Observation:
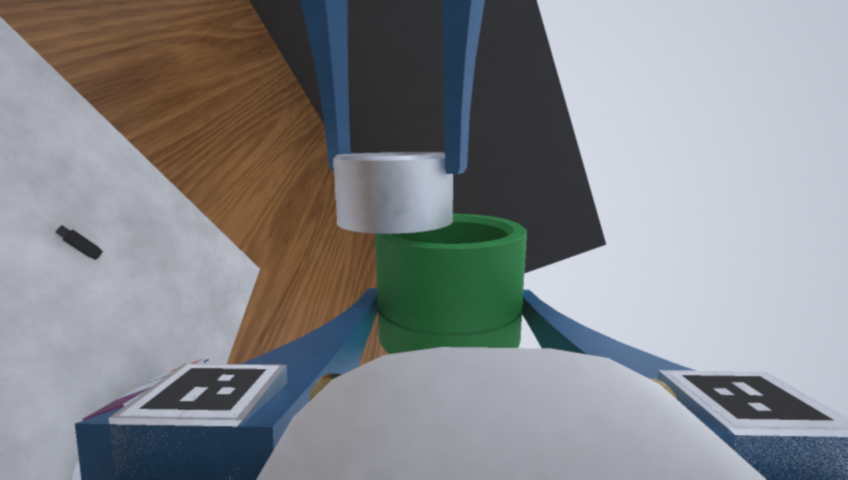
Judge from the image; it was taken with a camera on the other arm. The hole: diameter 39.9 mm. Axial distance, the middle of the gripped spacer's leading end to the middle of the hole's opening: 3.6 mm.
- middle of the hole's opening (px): (449, 227)
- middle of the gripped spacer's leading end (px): (395, 221)
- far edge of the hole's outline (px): (446, 216)
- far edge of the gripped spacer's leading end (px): (398, 211)
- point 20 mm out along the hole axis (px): (450, 169)
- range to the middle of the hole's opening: 14.6 cm
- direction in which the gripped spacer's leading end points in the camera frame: [0.01, 0.97, 0.23]
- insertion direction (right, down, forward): [0.01, 0.97, 0.25]
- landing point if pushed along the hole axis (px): (395, 231)
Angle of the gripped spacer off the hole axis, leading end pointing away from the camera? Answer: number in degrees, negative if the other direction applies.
-1
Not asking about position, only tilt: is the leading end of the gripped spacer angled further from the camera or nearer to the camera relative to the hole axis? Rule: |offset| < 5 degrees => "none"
none
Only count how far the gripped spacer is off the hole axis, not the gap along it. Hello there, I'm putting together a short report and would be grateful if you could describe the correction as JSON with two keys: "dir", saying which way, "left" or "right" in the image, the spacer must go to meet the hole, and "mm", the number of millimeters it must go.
{"dir": "right", "mm": 18.5}
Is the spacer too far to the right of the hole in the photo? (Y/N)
N
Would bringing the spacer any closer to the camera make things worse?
Yes
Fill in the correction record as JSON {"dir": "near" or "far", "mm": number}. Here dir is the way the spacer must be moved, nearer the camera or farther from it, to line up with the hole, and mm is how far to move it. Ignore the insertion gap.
{"dir": "far", "mm": 5.6}
